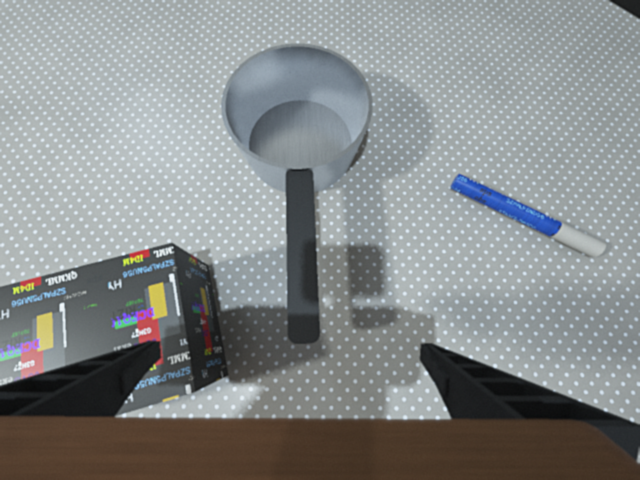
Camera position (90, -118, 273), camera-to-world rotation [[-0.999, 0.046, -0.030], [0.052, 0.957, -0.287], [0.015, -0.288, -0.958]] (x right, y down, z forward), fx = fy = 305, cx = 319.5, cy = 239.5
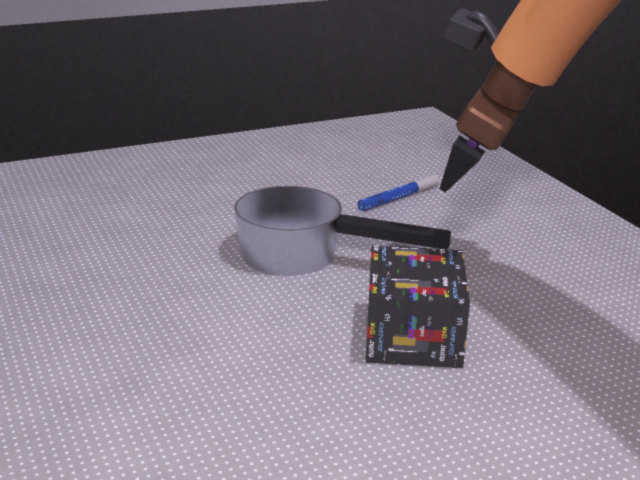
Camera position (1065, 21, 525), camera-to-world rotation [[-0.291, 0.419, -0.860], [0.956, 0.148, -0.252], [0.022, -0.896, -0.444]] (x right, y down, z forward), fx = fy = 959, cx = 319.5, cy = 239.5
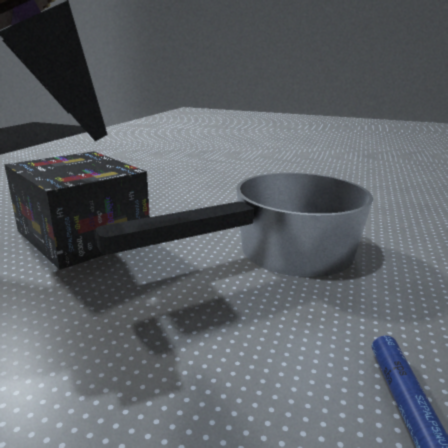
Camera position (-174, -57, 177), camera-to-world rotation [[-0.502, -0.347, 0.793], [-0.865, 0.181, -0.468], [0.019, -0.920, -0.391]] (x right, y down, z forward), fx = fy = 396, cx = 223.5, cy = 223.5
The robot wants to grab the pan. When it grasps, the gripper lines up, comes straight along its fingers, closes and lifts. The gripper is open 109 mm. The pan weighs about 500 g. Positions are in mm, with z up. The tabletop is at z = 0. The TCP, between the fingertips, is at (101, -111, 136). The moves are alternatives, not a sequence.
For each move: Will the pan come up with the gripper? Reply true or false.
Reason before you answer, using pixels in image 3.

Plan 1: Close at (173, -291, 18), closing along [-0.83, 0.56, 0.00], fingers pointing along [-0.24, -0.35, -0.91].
Open fingertips: (245, 229) and (247, 194)
Their height above the table: 18 mm
Way in: a finger hits the pan at (238, 205).
Answer: false

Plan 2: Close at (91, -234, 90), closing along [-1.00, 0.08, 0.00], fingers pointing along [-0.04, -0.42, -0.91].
Open fingertips: (219, 156) and (282, 190)
Their height above the table: 90 mm
Way in: clear.
Between the pads: nothing. They close 30 mm short of it.
Answer: false
